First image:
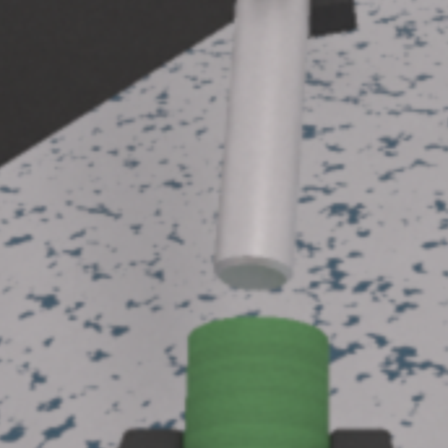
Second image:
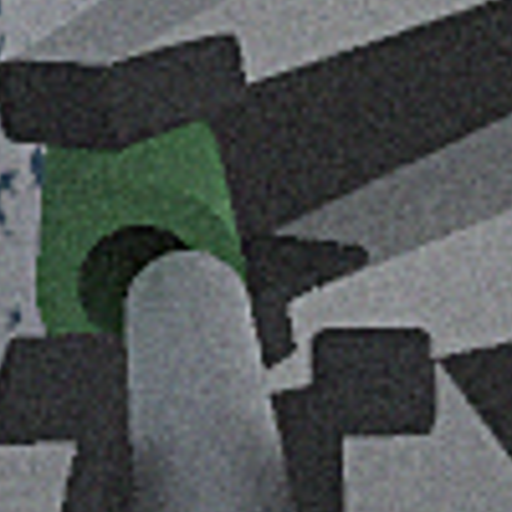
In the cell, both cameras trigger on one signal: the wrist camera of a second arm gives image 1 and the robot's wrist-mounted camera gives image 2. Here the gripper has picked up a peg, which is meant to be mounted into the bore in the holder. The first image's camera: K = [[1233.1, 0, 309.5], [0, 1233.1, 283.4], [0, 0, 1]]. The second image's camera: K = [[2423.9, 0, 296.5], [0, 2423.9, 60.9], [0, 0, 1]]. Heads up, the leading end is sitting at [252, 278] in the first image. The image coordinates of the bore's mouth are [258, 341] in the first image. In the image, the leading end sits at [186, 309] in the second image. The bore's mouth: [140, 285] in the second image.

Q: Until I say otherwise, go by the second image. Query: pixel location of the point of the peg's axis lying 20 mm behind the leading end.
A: [195, 384]

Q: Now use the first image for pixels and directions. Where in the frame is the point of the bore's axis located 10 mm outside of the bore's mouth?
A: [259, 261]

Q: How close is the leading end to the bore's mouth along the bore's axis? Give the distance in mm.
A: 6 mm

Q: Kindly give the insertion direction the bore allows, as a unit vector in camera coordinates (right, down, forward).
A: [0.00, 0.92, -0.38]

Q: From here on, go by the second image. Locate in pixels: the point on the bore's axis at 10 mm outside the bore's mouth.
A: [143, 324]

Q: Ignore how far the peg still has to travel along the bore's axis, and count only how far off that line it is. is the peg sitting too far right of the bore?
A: yes

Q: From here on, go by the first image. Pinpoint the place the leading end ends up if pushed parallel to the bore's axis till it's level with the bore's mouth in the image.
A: [251, 331]

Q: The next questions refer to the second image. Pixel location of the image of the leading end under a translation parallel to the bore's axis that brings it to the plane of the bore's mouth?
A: [183, 284]

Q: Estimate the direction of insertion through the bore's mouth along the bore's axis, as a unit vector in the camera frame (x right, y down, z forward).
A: [-0.08, -0.20, 0.98]

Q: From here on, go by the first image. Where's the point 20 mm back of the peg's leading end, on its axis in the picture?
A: [264, 125]

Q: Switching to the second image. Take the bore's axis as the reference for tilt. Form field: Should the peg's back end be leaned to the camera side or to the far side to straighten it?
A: The back end should be leaned 3° to the far side.

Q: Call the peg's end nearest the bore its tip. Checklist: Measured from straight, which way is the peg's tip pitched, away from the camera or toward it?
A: The tip is pitched 3° away from the camera.

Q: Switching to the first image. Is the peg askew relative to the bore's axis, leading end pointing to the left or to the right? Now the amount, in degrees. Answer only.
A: 3° left

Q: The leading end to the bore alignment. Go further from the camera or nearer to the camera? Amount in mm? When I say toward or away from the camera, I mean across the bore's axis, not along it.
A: 3 mm further

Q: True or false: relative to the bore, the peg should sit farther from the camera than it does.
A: True
